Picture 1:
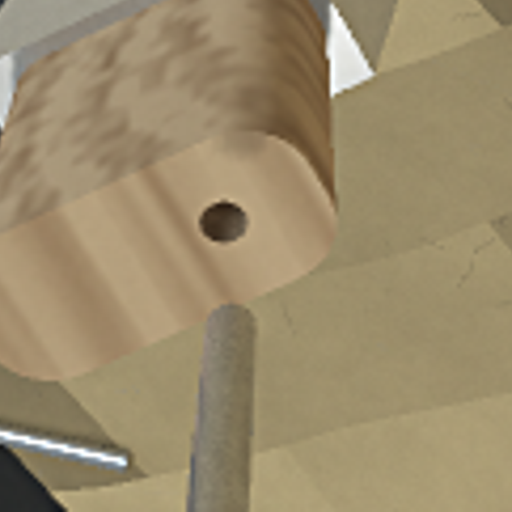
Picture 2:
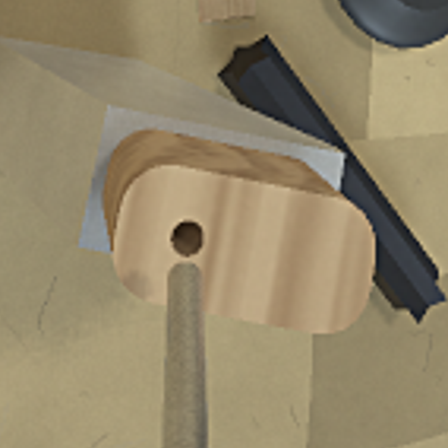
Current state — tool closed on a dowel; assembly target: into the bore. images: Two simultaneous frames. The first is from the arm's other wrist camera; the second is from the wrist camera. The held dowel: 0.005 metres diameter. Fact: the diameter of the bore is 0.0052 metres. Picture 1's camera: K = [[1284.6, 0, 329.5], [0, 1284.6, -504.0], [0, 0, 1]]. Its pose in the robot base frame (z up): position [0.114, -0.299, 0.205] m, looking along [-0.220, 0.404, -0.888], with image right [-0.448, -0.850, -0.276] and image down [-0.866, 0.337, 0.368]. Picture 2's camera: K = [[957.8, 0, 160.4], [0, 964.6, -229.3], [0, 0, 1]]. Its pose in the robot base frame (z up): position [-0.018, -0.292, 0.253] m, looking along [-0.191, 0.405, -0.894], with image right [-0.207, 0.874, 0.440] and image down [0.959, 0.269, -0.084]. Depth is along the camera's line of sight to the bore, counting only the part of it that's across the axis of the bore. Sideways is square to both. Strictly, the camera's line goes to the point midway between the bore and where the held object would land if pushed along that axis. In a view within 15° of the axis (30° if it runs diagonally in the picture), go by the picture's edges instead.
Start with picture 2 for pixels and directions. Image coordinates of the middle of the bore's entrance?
(187, 238)
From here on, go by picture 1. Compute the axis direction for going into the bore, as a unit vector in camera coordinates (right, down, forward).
[-0.03, -0.23, 0.97]
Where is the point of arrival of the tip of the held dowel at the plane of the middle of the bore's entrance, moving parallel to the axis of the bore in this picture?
(237, 204)
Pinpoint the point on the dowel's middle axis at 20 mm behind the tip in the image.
(218, 495)
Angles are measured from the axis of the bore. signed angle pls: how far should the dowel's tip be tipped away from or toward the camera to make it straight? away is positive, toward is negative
-12.9°
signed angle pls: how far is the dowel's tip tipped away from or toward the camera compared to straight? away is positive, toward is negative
+12.9°
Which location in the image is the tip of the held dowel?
(231, 329)
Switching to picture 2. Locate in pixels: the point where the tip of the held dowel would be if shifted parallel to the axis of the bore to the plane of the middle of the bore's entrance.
(171, 244)
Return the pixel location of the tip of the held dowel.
(185, 279)
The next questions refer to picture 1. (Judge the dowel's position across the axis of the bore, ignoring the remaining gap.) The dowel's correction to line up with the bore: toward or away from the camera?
Away
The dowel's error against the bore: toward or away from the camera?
Toward
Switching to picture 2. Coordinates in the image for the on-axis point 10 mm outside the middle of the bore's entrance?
(197, 259)
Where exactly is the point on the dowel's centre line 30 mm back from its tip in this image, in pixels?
(185, 427)
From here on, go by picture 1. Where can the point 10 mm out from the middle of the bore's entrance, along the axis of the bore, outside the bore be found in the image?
(219, 301)
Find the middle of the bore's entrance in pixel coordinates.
(224, 222)
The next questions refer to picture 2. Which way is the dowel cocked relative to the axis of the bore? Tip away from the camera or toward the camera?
toward
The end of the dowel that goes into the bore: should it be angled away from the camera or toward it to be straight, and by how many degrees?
Away from the camera, 6.0°
